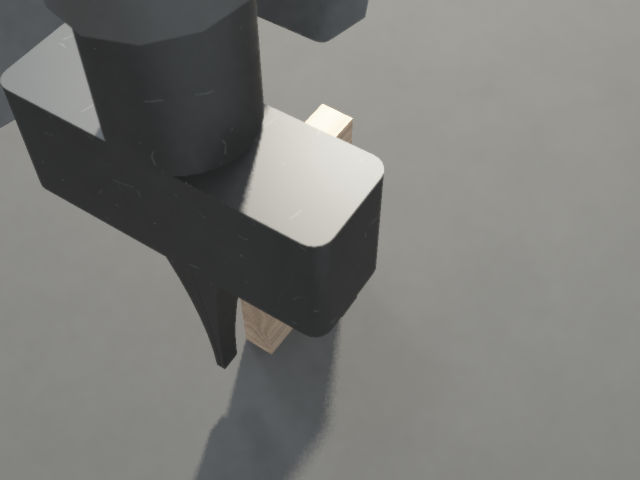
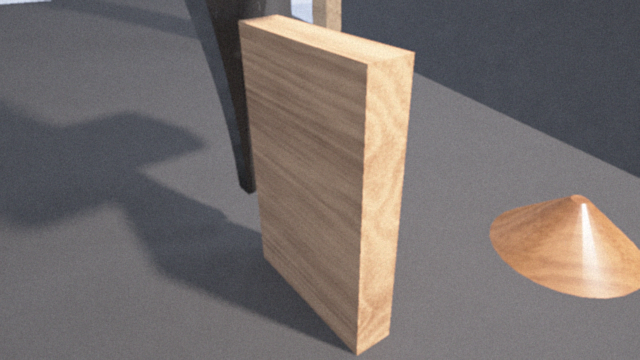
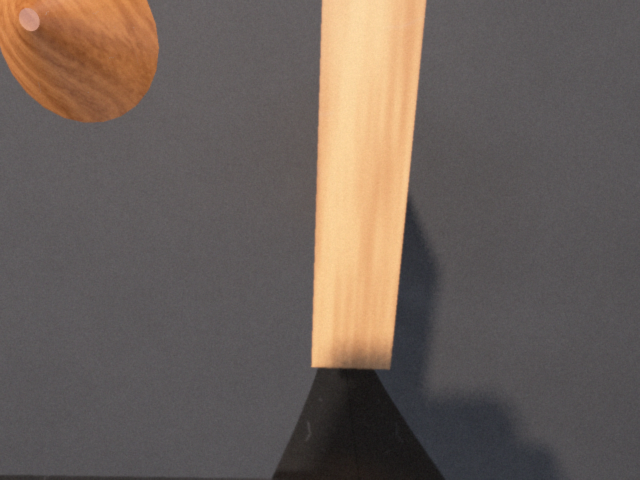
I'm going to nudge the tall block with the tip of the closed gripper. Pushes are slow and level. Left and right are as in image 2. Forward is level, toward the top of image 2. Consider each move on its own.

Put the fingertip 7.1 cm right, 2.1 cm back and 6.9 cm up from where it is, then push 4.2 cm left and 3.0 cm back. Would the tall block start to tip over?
Yes

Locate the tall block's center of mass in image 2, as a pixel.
(316, 184)

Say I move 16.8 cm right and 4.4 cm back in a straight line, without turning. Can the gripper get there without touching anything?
No.

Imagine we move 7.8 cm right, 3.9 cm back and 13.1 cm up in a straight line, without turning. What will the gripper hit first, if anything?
The tall block
